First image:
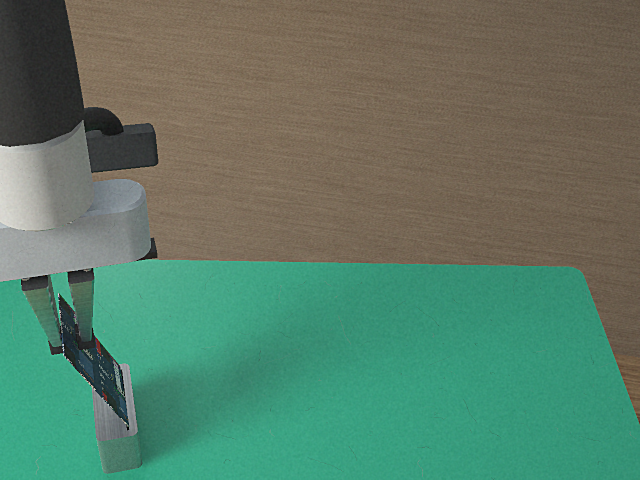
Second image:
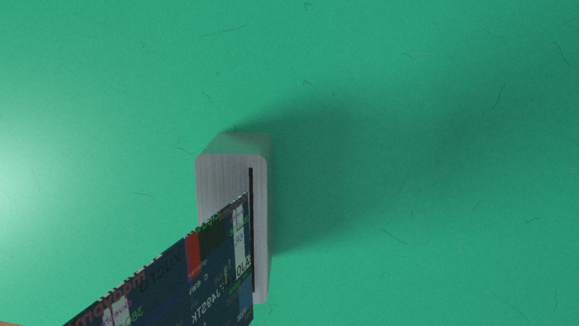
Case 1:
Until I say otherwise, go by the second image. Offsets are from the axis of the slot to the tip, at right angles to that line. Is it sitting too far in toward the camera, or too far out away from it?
Too far out away from it
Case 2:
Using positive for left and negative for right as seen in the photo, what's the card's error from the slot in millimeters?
-1.4 mm
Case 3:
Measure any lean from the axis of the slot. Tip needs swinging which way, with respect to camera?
Away from the camera.
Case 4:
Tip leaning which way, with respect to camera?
Toward the camera.
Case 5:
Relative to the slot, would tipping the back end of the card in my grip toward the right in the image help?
Yes
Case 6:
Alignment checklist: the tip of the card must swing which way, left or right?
left
